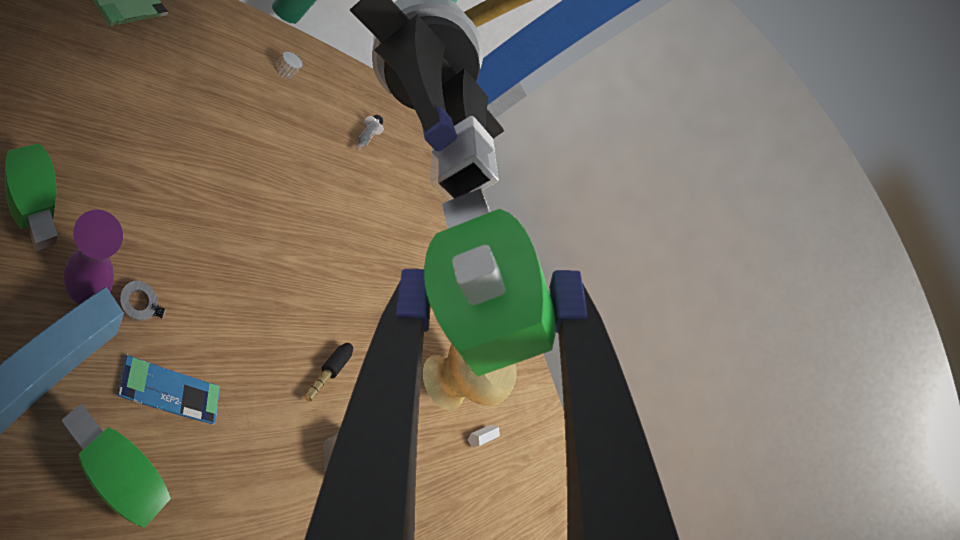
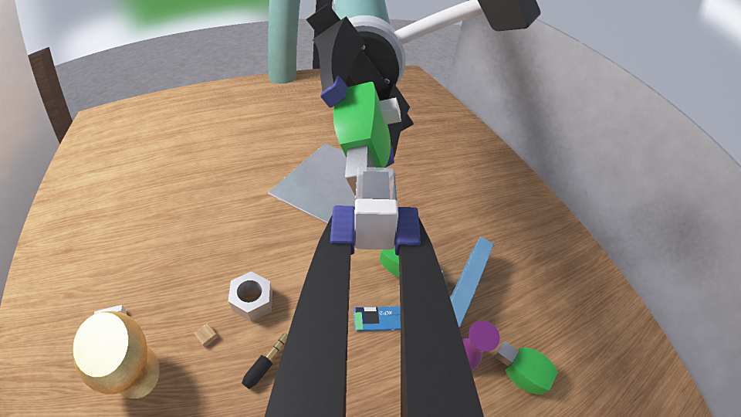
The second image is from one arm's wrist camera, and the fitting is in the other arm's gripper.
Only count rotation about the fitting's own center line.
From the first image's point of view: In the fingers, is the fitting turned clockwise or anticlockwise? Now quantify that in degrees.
anticlockwise, 19°
